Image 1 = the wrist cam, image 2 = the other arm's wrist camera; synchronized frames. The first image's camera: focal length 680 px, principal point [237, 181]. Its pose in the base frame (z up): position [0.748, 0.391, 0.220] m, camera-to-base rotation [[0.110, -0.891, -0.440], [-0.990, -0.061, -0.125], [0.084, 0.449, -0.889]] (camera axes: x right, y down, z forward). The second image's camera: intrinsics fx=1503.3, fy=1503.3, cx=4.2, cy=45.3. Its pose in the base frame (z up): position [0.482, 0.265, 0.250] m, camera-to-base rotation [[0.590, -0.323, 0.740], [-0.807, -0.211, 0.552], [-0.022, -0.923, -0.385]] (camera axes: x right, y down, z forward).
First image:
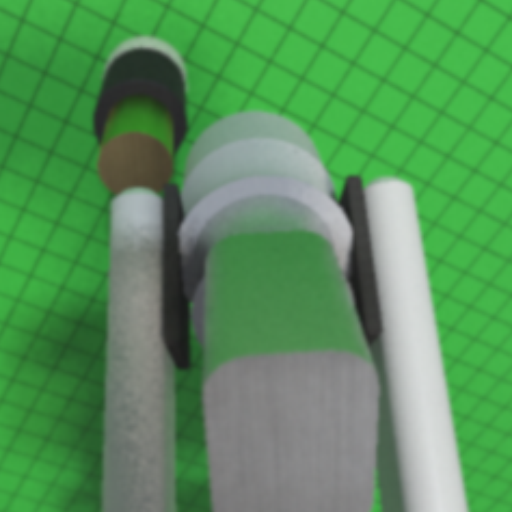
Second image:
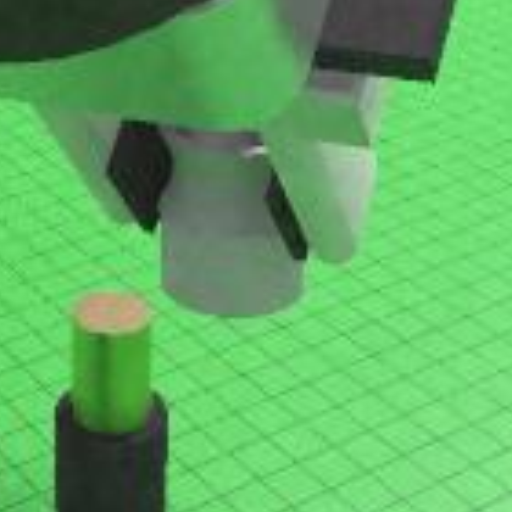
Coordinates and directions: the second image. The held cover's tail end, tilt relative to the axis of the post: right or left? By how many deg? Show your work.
Leading end at [232, 284]
20 mm back along its center line: [233, 181]
If it were straight, that would be at [236, 185]
The difference has a component of 2.8 px left
At about 5.78 px/mm, that's 2.8 / 5.78 = 0.5 mm
Its tail end leans asin(0.5 / 20) = 1° that way, so its leading end points right
Answer: left, 1°
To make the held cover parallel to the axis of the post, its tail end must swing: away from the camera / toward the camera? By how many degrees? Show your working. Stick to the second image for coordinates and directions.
If it were straight, the held cover would be seen about 59° from end-on
It's seen about 62° from end-on
Its tail end leans 62 - 59 = 3° away from the camera, so its leading end points toward the camera
Answer: toward, 3°
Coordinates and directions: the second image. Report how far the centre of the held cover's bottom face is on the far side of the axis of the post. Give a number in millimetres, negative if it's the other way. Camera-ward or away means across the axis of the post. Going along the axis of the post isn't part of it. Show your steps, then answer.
The second image: leading end at [232, 284], post at [112, 311]
The first image: leading end at [253, 176], post at [135, 166]
Let g be the gap along the axis, d the offset away from the second image's camera, and s the offset to the right in the second image
s ≈ 21.9 mm
In the second image it looks 5.2 mm out along the axis: 0.84 g + 0.54 d - 0.02 s = 5.2
In the first image it looks -0.8 mm out along the axis: 0.43 g - 0.76 d - 0.49 s = -0.8
Solving: g = 11.1 mm, d = -6.8 mm
Answer: -6.8
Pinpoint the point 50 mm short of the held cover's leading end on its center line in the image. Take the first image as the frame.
[276, 338]
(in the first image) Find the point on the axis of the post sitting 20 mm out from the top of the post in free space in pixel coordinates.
[129, 215]
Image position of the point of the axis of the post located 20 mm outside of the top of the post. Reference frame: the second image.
[112, 218]
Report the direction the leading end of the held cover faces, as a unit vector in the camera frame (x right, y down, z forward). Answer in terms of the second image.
[0.04, 0.95, 0.32]
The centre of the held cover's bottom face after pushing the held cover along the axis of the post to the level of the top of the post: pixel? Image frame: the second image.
[230, 336]
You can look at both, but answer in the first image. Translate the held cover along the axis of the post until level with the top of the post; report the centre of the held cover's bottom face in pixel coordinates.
[247, 151]
